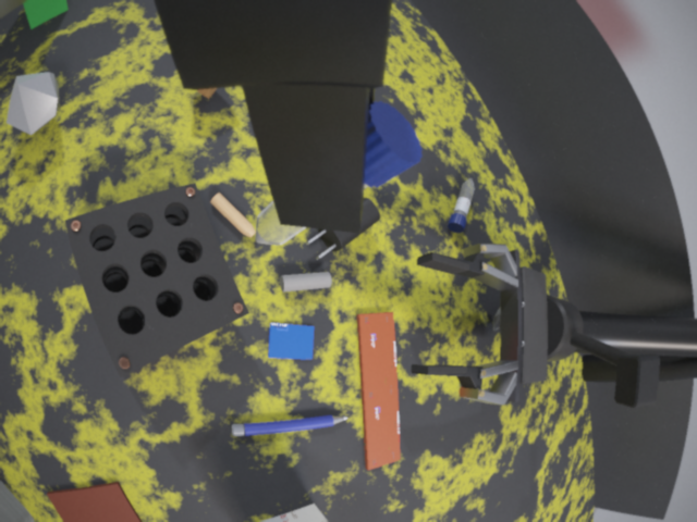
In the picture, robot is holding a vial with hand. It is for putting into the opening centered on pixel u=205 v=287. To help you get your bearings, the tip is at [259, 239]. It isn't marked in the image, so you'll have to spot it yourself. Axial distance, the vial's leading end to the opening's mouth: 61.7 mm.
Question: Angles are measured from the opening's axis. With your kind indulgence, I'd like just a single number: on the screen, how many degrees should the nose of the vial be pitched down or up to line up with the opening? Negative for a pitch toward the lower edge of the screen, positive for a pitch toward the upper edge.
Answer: +2°
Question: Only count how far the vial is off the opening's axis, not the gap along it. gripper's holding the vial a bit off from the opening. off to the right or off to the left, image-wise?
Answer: to the right
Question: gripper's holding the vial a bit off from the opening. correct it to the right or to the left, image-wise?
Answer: to the left
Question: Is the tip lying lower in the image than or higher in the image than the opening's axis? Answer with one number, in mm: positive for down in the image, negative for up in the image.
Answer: -7.5
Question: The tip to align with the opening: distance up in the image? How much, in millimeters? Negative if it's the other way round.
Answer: -7.5
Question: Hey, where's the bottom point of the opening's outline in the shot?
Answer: [204, 300]
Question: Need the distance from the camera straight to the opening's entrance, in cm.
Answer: 17.4 cm
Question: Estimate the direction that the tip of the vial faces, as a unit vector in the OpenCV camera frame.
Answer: [-0.64, 0.30, 0.71]
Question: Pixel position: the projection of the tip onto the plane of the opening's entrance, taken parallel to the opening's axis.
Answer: [214, 275]
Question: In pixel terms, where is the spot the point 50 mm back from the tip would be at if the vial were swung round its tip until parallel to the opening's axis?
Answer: [339, 177]
